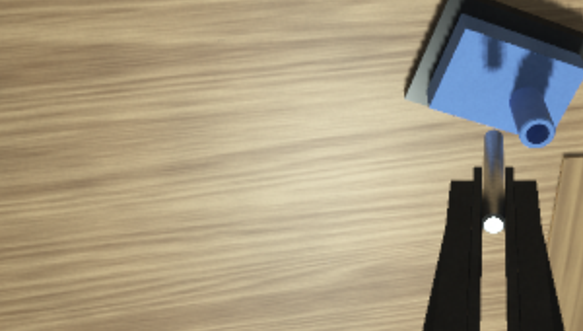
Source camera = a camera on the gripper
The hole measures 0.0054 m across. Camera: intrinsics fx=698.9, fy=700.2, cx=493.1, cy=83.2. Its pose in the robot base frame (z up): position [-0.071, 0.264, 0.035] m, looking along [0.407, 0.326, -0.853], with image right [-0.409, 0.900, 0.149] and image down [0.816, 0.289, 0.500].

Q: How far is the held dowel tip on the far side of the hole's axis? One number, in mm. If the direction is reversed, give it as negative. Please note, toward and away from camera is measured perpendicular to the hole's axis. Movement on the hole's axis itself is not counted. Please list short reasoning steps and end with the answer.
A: Leading end at [493, 137], hole at [537, 134]
Gap along the axis ≈ 0.4 mm
Pushed straight in, it lands at [493, 136]
Its miss has a component of 11.0 px to the near side
Scale that way ≈ 3.67 px/mm
Offset = 11.0 / 3.67 = 3.0 mm
So: -3.0
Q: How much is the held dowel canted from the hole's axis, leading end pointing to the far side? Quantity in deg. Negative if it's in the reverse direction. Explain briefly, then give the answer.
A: If it were straight, the held dowel would be seen about 36° from end-on
It's seen about 28° from end-on
Its back end leans 36 - 28 = 8° to the near side, so its leading end points to the far side
So: +8
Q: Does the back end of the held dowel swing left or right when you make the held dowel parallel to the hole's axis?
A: Right
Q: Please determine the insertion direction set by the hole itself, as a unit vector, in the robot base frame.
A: [0.00, 0.00, -1.00]
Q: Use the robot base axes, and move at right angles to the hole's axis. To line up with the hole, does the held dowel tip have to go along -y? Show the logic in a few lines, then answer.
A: Move right ≈ 9.5 mm, along [-0.64, 0.77, 0.00]
Move to the far side ≈ 3.0 mm, along [0.77, 0.64, 0.00]
y: 9.5 × 0.77 + 3.0 × 0.64 = 9.2 mm
So: No
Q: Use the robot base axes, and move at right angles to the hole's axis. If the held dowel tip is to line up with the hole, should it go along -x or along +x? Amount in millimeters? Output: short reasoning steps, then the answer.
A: Move right ≈ 9.5 mm, along [-0.64, 0.77, 0.00]
Move to the far side ≈ 3.0 mm, along [0.77, 0.64, 0.00]
x: 9.5 × -0.64 + 3.0 × 0.77 = -3.8 mm
So: 3.8 mm -x
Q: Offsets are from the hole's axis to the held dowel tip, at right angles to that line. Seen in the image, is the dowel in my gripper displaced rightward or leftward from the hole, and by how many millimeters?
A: Leftward, 9.5 mm
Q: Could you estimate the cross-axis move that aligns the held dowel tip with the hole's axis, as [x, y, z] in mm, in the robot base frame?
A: [-3.8, 9.3, 0.0]
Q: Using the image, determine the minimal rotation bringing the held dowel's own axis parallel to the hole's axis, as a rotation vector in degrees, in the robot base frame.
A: [-11, 3, 0]
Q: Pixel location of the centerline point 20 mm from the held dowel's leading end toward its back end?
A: [493, 185]
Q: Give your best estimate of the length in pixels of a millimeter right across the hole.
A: 4.5
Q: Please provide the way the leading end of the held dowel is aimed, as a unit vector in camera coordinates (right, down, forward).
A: [0.00, -0.40, 0.92]
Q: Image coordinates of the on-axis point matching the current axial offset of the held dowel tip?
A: [538, 135]
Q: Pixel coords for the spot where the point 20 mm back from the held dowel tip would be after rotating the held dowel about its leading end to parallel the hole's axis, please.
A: [508, 195]
